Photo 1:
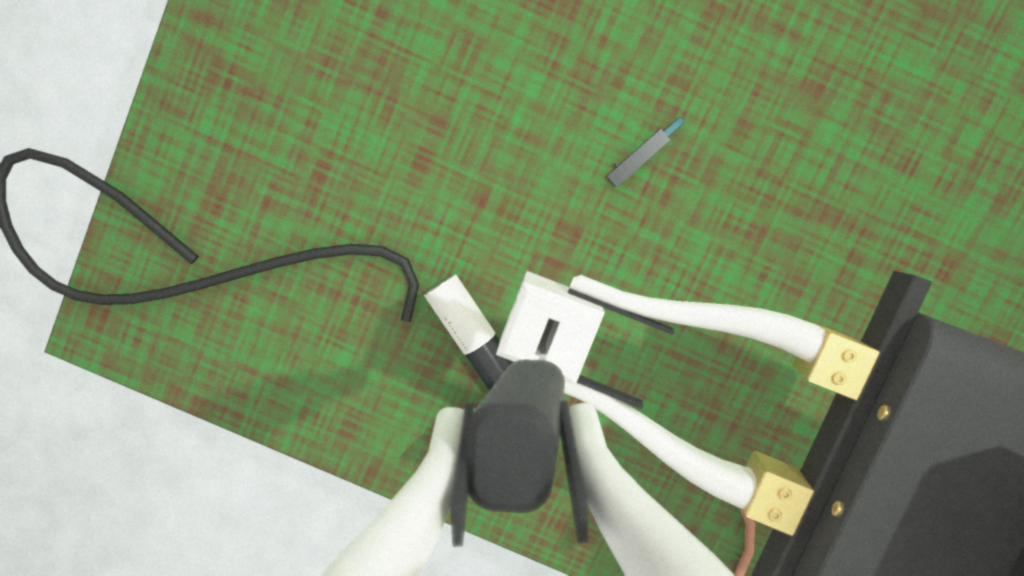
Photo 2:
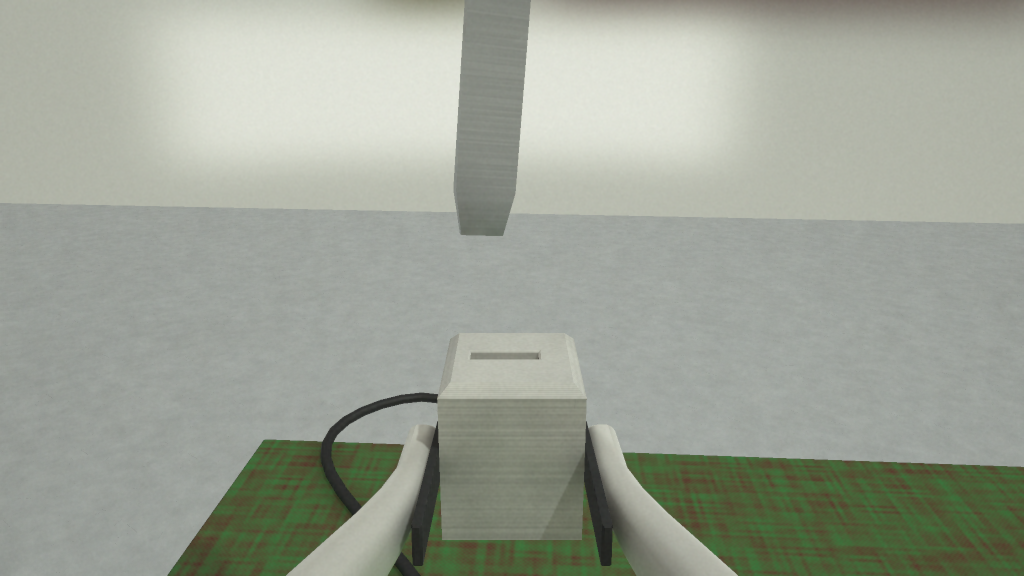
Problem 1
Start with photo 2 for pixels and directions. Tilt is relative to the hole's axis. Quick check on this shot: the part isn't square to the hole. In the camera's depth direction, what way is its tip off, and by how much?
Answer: Toward the camera, 5°

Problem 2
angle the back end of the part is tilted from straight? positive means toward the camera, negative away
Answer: -5°

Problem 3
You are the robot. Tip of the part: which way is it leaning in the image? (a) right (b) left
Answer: b

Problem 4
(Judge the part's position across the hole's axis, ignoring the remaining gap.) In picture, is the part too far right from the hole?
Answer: No

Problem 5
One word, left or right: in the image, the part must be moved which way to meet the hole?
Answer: right

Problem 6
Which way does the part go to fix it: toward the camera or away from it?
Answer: Away from the camera, 1 mm.

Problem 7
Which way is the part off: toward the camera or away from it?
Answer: Toward the camera, 1 mm.
